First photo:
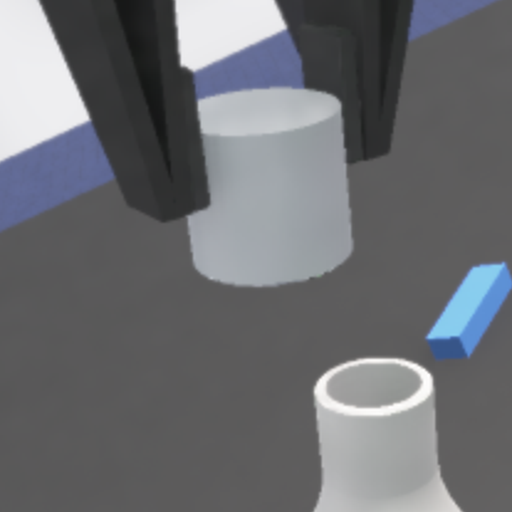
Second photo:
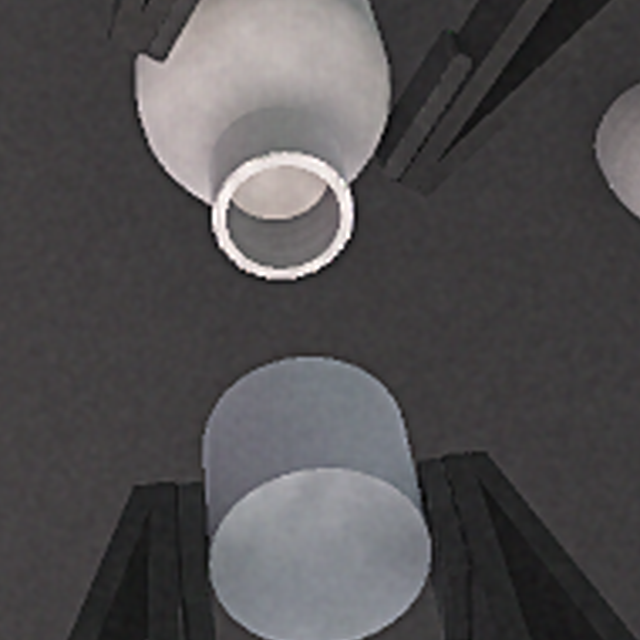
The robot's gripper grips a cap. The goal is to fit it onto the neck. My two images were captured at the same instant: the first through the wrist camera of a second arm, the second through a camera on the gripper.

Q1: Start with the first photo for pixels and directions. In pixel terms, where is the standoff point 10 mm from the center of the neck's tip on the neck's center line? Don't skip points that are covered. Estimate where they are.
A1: x=367, y=298
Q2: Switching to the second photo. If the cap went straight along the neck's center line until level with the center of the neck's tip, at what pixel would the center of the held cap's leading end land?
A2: x=295, y=380
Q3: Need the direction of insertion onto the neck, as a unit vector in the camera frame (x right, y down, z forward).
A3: [-0.08, -0.45, 0.89]
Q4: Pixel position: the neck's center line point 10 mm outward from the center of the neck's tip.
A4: x=291, y=272
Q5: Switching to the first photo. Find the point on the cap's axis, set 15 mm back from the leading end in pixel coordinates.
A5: x=259, y=126
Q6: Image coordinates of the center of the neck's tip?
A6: x=373, y=384
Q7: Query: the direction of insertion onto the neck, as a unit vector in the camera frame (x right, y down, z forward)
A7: [0.05, 0.90, 0.44]
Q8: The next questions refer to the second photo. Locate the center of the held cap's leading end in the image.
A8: x=304, y=441
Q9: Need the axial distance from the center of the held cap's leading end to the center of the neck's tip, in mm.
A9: 10.0 mm
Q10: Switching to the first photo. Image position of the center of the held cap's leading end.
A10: x=273, y=255
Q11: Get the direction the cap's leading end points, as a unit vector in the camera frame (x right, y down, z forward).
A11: [0.05, 0.90, 0.43]
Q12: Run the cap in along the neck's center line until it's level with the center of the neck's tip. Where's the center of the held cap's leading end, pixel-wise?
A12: x=282, y=334
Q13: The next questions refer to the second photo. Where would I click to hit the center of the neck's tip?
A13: x=283, y=217
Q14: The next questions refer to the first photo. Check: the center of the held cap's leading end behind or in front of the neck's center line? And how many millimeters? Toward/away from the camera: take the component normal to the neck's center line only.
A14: behind, 14.3 mm
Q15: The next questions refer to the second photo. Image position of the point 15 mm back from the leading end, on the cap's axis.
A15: x=319, y=546
